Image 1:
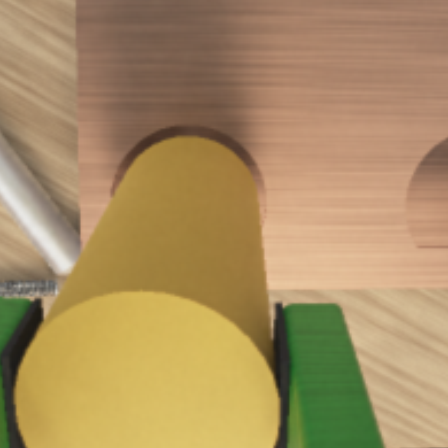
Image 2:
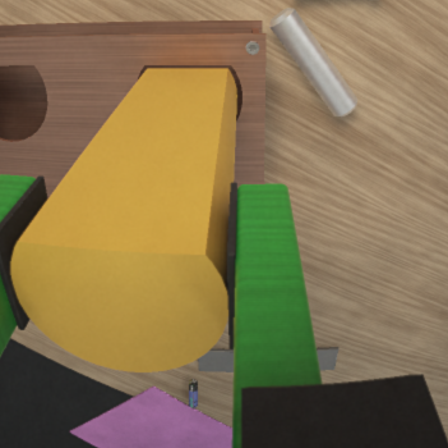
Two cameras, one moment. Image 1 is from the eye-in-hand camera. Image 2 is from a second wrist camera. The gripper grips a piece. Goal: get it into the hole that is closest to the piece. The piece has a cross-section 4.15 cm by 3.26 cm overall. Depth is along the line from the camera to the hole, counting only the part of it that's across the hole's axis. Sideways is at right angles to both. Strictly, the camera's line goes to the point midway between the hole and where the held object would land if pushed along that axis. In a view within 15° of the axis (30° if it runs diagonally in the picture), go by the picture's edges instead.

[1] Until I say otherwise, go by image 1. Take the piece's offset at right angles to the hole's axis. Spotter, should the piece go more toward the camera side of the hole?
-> Yes

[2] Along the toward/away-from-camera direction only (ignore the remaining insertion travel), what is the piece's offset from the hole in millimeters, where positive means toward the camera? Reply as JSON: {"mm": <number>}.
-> {"mm": -1.0}

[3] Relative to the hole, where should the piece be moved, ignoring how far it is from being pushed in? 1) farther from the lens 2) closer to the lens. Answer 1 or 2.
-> 2
